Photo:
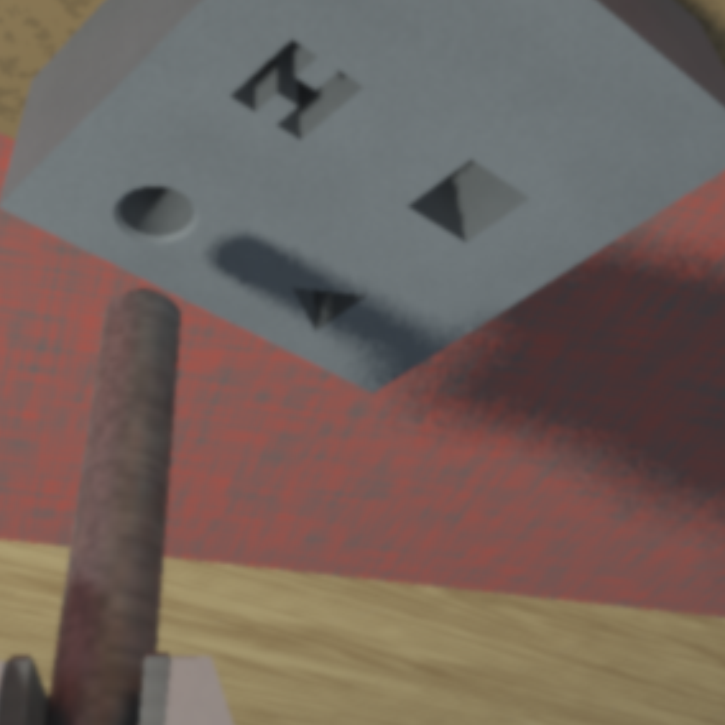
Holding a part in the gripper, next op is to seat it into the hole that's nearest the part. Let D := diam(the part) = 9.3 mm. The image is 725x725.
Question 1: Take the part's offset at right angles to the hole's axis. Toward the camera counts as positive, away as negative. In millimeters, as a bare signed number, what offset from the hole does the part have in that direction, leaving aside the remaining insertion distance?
1
